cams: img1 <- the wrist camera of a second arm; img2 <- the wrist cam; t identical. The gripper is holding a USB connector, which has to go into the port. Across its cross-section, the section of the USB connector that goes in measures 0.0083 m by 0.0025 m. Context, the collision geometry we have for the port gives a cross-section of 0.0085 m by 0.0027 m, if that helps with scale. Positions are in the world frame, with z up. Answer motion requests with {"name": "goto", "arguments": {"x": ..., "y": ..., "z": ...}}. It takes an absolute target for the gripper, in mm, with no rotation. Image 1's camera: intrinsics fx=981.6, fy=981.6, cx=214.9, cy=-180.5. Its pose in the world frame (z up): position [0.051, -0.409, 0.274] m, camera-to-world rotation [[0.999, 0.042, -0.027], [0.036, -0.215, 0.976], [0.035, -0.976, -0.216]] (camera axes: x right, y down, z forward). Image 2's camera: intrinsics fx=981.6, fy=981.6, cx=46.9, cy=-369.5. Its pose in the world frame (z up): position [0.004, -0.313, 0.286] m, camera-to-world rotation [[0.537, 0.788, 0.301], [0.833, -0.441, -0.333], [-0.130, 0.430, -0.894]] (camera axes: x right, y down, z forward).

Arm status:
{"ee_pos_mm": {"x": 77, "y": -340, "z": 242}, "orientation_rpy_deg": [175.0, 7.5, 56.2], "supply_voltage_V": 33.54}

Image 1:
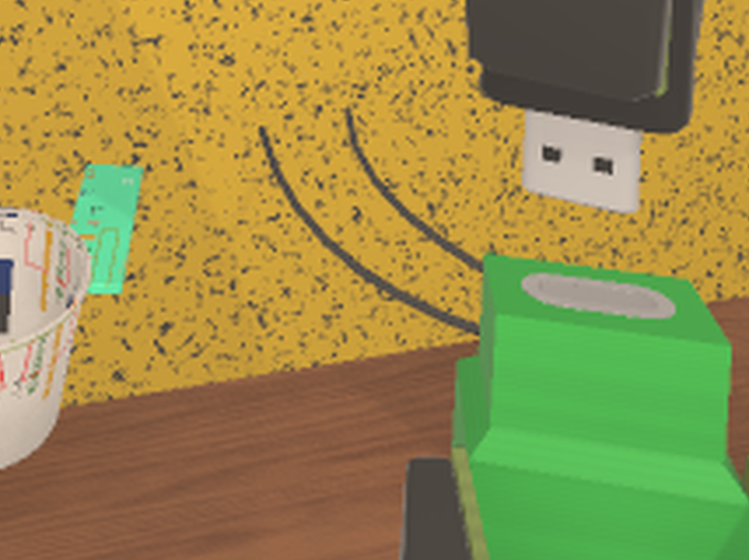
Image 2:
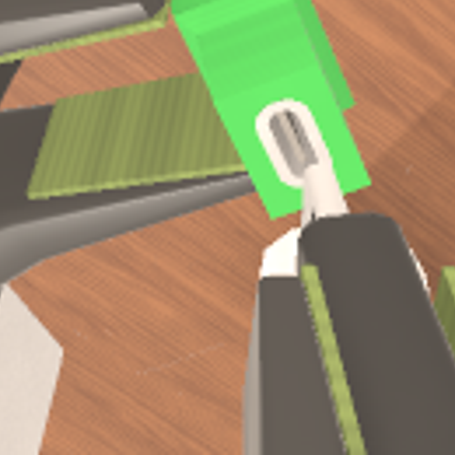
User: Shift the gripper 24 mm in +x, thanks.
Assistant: {"name": "goto", "arguments": {"x": 101, "y": -340, "z": 242}}

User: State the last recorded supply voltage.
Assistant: 33.54 V

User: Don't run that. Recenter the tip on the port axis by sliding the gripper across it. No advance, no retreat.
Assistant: {"name": "goto", "arguments": {"x": 79, "y": -341, "z": 242}}
